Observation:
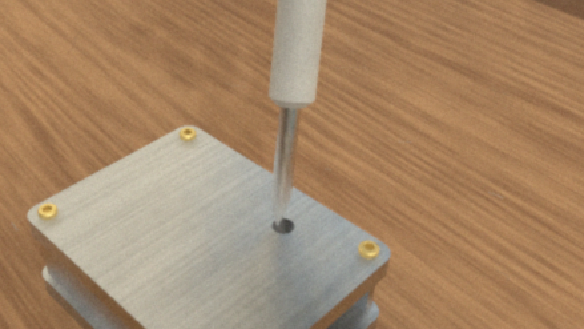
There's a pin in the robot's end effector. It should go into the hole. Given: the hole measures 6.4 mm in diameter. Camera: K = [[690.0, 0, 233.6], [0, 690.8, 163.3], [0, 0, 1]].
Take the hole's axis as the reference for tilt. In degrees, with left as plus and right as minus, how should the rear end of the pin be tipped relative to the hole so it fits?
+3°
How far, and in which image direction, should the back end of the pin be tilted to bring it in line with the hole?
3° to the left
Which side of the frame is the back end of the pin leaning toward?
Right
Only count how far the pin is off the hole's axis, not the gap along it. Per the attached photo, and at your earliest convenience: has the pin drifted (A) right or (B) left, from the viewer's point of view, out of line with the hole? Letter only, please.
B
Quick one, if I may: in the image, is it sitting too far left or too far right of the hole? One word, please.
left
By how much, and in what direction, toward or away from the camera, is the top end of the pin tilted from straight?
22° away from the camera
